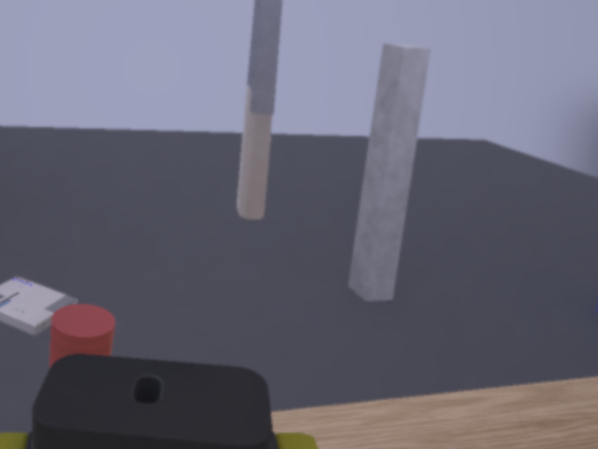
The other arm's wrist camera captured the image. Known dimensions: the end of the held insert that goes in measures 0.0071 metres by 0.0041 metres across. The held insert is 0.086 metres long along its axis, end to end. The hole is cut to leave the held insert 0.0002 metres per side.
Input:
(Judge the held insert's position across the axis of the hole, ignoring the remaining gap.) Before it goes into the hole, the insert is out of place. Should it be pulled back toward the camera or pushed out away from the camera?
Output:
Pulled back
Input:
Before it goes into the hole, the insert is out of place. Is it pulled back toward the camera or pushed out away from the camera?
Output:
Pushed out
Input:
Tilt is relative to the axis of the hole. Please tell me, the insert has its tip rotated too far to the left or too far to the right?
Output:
Too far to the left.
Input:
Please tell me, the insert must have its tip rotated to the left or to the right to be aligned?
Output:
To the right.
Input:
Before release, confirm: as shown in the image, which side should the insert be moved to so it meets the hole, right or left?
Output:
Left
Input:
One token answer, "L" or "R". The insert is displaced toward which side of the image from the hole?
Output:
R
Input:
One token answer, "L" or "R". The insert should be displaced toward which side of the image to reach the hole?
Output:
L
